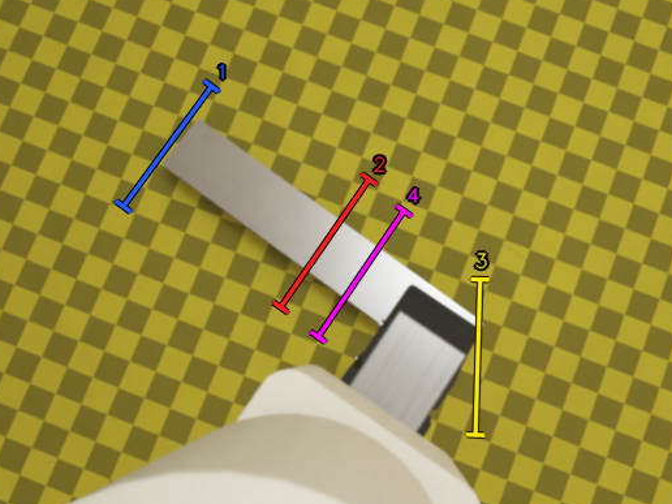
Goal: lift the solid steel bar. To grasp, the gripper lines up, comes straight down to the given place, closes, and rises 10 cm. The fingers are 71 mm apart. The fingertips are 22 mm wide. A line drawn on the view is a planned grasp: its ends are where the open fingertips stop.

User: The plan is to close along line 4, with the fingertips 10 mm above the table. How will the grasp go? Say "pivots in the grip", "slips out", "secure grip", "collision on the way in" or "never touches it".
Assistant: secure grip
